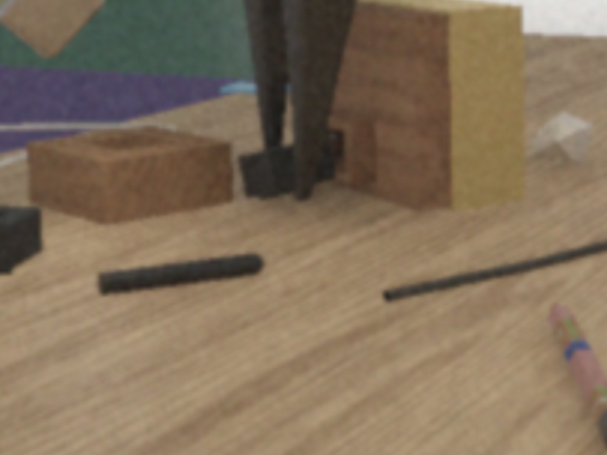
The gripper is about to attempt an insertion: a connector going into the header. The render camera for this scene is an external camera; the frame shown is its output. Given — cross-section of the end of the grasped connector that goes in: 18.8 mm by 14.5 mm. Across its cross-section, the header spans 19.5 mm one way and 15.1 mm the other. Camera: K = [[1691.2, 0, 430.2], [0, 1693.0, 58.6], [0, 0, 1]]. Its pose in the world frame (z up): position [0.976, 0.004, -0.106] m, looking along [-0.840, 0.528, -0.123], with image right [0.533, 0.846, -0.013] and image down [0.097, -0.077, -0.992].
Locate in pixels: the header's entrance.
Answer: [331, 149]

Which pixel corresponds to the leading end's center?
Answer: [318, 159]

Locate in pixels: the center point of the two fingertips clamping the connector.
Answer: [288, 183]

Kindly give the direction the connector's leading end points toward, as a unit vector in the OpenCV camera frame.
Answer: [0.77, -0.17, 0.61]

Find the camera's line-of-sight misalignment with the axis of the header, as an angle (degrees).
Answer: 62°

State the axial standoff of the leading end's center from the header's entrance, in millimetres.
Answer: 4 mm

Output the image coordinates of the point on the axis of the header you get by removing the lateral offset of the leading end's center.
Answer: [322, 150]

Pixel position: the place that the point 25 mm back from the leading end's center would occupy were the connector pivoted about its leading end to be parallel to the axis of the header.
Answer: [253, 167]

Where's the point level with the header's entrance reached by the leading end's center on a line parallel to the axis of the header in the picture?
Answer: [328, 158]

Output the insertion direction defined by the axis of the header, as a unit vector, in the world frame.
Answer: [0.00, 1.00, 0.00]

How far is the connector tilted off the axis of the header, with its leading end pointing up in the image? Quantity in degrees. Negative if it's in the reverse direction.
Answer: 6

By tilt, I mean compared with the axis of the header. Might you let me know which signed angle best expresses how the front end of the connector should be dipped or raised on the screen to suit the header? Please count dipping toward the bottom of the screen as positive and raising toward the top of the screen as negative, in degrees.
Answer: +6°

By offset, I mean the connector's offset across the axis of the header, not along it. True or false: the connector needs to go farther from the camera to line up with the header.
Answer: False

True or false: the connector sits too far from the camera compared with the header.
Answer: True

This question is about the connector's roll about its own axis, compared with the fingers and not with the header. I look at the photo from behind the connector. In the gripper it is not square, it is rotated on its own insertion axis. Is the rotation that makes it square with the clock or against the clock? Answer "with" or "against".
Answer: with

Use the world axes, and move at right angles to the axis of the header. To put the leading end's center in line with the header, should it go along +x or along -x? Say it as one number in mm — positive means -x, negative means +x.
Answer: -3

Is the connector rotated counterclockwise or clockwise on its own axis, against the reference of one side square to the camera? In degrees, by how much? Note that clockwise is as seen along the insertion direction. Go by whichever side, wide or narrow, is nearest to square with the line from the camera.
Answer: Clockwise, 3°

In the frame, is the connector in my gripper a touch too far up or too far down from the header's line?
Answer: down

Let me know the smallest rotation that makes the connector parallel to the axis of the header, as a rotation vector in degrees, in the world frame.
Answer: [-5, 0, -7]

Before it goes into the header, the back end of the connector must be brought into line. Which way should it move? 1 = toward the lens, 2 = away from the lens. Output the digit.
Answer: 2
